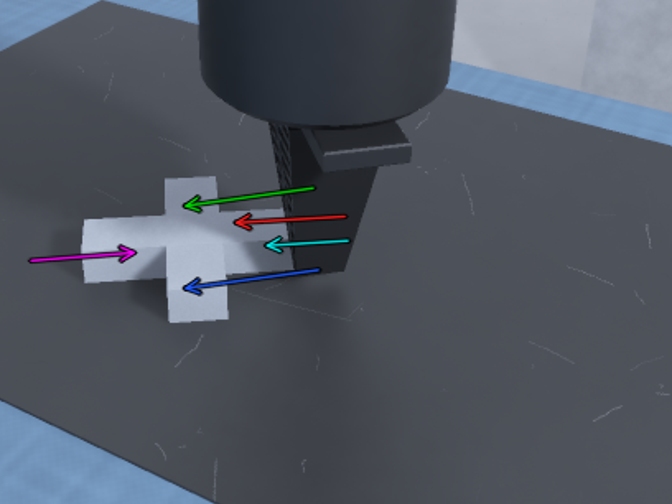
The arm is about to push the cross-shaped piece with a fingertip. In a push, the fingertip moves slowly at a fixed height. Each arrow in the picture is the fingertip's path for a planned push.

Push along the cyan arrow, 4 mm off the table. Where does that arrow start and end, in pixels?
From (348, 240) to (267, 245)

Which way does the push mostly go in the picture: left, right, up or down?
left

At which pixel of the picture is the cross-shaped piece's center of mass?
(194, 244)

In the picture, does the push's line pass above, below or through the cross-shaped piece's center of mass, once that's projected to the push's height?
Through it

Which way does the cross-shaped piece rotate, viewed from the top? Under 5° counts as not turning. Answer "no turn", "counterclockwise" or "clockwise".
no turn
